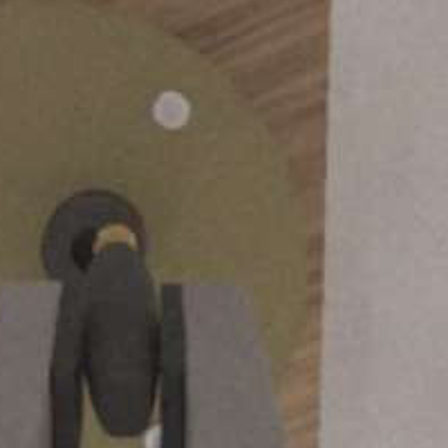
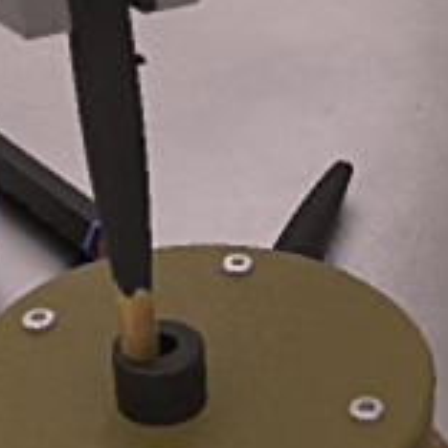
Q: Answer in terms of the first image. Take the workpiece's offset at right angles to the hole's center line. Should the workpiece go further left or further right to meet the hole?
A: left
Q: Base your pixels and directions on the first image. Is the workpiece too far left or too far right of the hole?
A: right
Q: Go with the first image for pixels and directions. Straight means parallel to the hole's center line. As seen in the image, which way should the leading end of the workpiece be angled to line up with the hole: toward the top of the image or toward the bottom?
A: bottom
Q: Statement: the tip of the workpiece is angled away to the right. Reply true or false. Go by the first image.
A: false
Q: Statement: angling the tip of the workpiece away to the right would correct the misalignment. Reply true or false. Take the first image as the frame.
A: true
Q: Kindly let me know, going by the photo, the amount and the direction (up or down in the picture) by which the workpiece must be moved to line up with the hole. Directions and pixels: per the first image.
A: Down, 1 mm
